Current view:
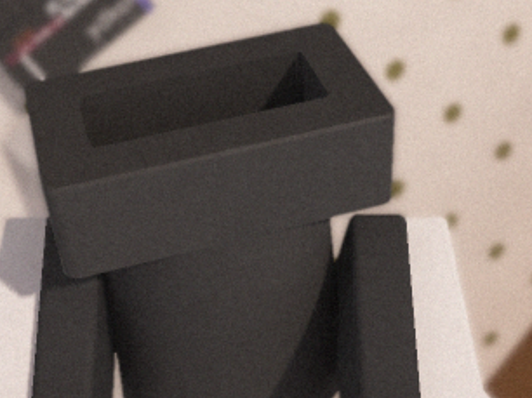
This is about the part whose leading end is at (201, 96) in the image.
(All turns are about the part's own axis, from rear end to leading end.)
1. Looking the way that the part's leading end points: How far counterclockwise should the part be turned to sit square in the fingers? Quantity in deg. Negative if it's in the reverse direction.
+15
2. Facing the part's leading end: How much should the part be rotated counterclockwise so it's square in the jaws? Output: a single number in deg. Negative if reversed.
-15
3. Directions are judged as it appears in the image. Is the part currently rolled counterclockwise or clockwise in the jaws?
counterclockwise
